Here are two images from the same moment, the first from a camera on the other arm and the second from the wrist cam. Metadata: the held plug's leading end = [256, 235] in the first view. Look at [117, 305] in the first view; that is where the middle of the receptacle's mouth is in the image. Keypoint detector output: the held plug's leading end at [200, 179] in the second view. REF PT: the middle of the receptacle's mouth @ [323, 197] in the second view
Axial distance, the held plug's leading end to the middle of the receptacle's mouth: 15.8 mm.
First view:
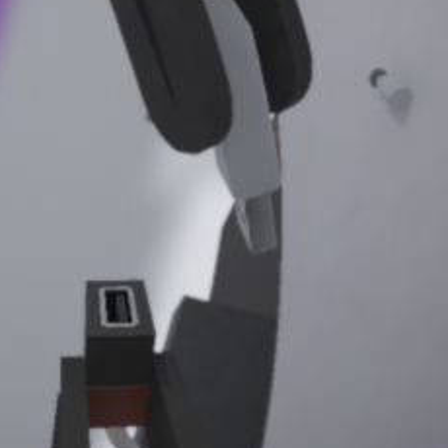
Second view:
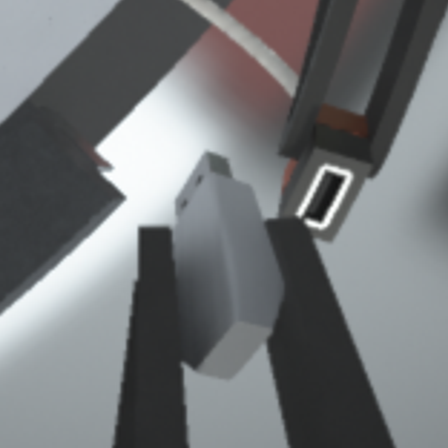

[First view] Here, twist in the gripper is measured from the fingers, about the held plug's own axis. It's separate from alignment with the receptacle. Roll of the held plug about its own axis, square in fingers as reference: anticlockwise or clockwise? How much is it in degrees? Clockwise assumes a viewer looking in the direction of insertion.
26° clockwise
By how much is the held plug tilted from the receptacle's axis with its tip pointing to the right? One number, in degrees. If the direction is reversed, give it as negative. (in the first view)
+15
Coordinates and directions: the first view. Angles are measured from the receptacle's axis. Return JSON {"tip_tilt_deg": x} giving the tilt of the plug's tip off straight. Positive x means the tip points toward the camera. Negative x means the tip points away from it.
{"tip_tilt_deg": -6}
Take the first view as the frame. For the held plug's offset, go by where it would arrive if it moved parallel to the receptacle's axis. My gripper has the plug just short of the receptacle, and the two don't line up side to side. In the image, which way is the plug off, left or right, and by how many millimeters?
Right, 25 mm
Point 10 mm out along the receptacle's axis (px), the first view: [120, 262]
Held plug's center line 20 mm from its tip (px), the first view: [239, 135]
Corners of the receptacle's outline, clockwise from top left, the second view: [325, 169], [347, 175], [322, 224], [300, 217]
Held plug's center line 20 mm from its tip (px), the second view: [213, 244]
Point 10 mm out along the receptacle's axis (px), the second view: [323, 222]
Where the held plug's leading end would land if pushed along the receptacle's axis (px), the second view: [215, 144]
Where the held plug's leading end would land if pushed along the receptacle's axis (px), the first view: [244, 306]
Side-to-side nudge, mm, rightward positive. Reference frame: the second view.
23 mm
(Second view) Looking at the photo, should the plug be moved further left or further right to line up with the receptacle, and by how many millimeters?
Further right, 23 mm
